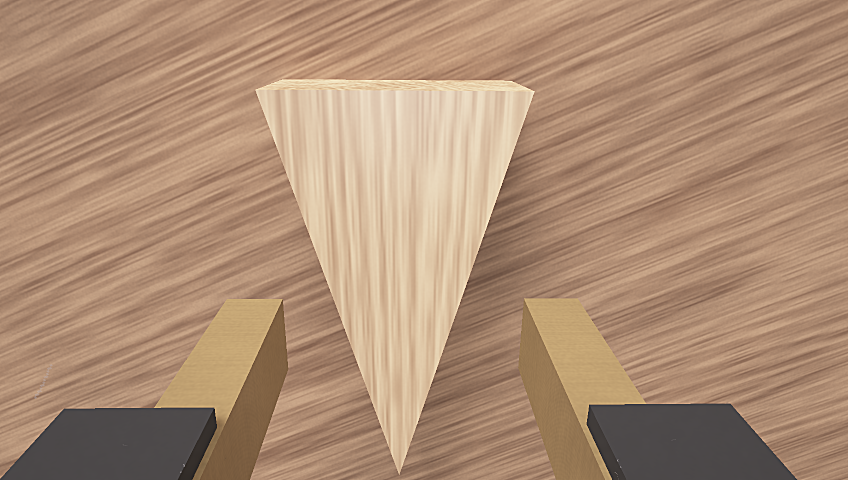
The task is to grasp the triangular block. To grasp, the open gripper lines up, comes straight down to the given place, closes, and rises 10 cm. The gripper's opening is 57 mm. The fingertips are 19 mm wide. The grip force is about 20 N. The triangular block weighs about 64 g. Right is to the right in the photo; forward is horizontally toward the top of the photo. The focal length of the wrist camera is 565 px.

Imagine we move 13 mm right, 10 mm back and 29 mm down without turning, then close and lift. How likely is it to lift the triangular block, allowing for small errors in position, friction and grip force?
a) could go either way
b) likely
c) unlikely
a

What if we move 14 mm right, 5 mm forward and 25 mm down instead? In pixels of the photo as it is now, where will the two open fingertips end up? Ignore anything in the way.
[353, 271] and [553, 271]

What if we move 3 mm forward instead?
[286, 321] and [520, 320]

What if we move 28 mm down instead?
[305, 283] and [501, 283]

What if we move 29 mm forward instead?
[276, 217] and [526, 218]
